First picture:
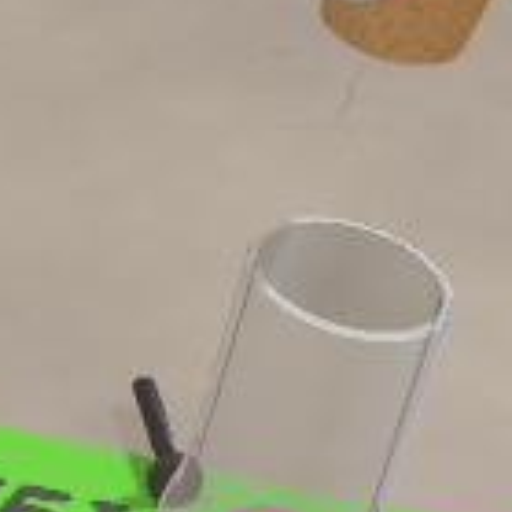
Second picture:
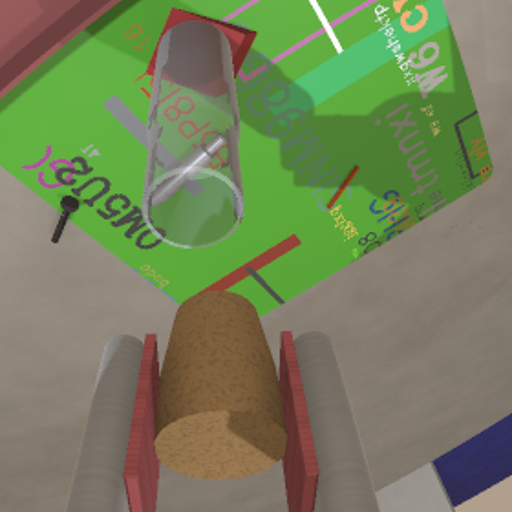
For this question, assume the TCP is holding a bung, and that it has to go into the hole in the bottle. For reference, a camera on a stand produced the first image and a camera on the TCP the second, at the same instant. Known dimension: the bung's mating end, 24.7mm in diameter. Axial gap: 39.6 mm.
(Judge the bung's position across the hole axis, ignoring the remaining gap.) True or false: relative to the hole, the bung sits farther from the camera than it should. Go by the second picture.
True

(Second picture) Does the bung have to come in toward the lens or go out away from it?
in

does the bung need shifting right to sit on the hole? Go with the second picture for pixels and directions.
no

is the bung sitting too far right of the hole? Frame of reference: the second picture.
yes
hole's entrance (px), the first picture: (351, 276)
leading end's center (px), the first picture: (392, 24)
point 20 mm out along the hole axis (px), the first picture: (390, 151)
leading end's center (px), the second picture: (216, 319)
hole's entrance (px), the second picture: (192, 210)
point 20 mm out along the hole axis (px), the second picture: (192, 258)
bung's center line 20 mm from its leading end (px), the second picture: (219, 390)
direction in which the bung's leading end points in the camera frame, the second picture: [-0.03, -0.70, 0.71]
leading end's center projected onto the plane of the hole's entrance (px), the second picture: (212, 215)
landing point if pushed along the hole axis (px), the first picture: (313, 277)
